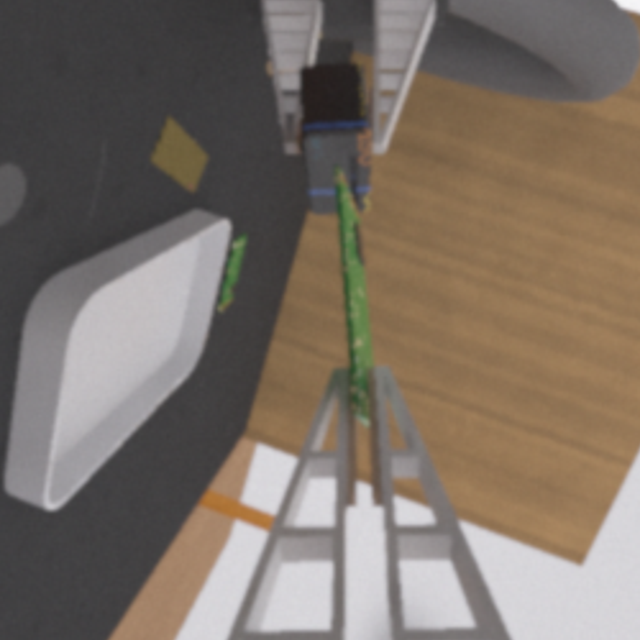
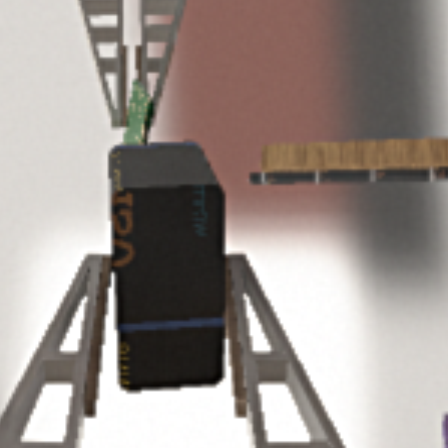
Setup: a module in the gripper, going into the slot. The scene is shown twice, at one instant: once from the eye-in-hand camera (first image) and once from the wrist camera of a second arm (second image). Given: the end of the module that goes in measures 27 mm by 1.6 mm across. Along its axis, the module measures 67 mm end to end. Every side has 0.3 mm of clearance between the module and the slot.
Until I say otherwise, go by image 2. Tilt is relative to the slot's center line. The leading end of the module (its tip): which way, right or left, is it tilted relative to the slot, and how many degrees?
Right, 2°
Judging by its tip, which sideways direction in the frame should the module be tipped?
Left
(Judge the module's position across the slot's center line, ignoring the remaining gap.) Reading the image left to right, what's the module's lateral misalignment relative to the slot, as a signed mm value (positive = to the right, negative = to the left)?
+4.9 mm
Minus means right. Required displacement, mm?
4.9 mm
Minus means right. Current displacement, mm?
-4.9 mm
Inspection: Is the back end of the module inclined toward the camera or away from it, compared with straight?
The back end is inclined 5° away from the camera.
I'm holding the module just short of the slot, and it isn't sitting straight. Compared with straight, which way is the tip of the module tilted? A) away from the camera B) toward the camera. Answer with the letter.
B
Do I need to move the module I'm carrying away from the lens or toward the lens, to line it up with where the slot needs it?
I need to move it away from the lens.
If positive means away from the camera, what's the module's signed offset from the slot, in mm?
-16.7 mm
